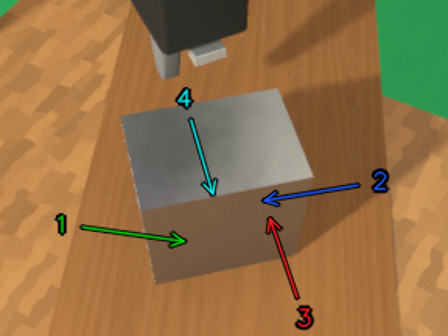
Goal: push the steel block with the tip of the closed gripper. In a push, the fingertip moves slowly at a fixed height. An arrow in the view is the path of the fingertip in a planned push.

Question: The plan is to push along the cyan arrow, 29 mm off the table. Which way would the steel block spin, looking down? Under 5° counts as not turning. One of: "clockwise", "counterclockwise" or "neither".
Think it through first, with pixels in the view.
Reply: The push goes from (190, 119) to (212, 193).
In the view, it goes mostly down.
The center of mass is at (213, 190). Projected to the push's height, it's at (214, 201).
The push's line passes through the center of mass.
Pushing down, through the center of mass, slides it with almost no turn.
Answer: neither
